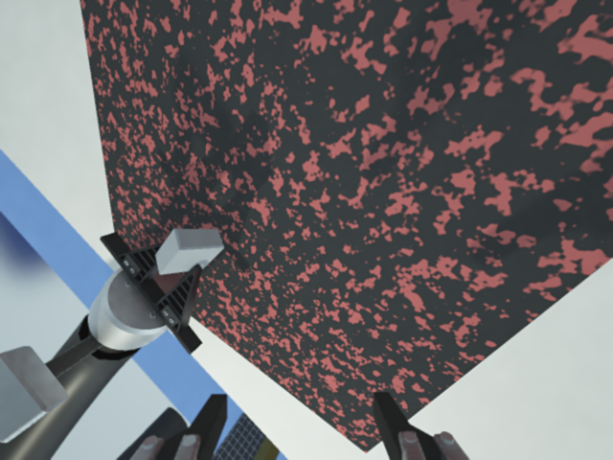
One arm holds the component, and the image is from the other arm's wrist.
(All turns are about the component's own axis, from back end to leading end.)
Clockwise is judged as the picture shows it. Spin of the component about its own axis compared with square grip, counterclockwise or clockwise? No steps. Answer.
clockwise
